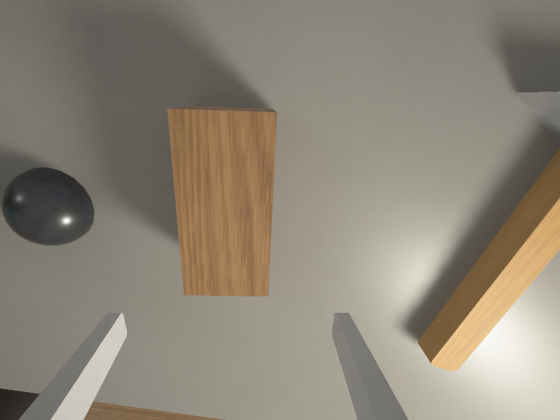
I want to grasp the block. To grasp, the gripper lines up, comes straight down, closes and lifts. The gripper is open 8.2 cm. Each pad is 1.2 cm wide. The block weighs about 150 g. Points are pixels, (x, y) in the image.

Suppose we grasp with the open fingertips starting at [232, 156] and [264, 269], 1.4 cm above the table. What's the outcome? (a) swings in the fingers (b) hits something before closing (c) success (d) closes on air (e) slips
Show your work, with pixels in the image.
Way in: a finger hits the block at [216, 163].
Answer: b
